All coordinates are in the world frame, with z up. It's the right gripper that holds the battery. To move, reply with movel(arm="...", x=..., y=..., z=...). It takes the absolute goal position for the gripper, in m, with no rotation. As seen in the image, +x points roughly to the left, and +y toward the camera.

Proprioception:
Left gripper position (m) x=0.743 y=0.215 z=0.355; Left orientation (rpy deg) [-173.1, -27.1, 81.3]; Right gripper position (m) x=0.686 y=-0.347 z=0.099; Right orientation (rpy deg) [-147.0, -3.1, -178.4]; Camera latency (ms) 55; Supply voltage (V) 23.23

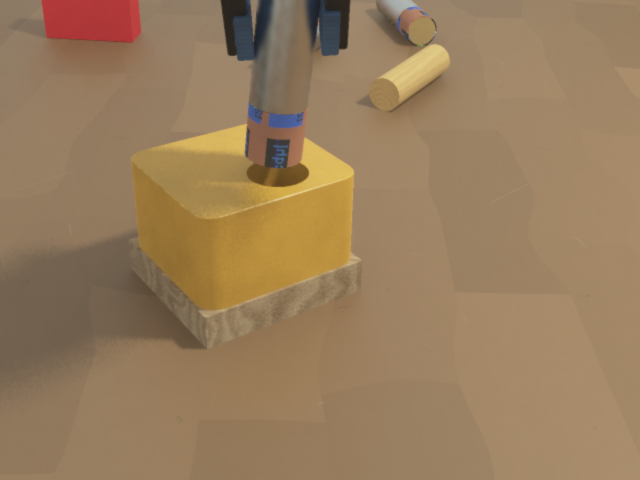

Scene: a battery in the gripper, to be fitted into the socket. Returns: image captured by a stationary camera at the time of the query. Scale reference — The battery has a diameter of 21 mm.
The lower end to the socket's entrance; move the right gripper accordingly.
movel(arm="right", x=0.684, y=-0.346, z=0.093)
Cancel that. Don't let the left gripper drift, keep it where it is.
movel(arm="left", x=0.743, y=0.215, z=0.355)
